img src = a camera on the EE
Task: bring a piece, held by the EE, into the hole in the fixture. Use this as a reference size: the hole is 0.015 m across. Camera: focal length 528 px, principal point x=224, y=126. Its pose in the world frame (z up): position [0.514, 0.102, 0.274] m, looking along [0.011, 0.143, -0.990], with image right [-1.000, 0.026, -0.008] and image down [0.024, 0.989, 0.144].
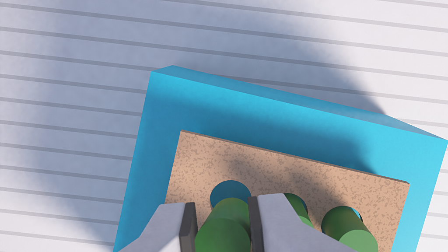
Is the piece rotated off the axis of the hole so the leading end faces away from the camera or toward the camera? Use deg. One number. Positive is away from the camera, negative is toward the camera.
+9

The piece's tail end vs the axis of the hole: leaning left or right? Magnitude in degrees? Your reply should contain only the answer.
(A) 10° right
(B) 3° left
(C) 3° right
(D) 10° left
B

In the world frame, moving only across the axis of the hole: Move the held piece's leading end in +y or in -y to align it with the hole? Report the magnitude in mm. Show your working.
Move right ≈ -0.3 mm, along [-1.00, 0.00, 0.00]
Move away from the camera ≈ 1.6 mm, along [0.00, 1.00, 0.00]
y: -0.3 × 0.0 + 1.6 × 1.0 = 1.6 mm
Answer: 1.6 mm +y

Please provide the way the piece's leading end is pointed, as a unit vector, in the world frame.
[-0.06, 0.16, -0.99]

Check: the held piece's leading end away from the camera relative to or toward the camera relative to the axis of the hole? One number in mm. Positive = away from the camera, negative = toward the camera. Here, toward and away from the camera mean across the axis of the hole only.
-1.6

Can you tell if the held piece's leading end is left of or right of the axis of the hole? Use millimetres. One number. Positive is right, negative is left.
+0.3

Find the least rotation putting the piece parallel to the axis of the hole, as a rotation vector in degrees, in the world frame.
[-9, -3, 0]

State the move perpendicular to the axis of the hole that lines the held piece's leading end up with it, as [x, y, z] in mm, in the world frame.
[0.3, 1.6, 0.0]

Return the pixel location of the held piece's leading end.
x=232, y=218

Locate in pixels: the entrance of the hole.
x=230, y=200

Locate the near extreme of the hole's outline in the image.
x=230, y=180

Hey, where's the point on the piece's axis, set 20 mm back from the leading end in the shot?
x=227, y=230

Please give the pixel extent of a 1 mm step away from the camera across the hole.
2.8

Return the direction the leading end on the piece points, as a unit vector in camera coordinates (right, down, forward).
[0.07, 0.02, 1.00]

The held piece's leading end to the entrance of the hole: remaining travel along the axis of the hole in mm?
25.0 mm

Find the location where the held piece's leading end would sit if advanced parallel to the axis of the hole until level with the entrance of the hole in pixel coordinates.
x=231, y=196

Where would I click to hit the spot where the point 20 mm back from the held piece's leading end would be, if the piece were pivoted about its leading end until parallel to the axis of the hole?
x=232, y=242
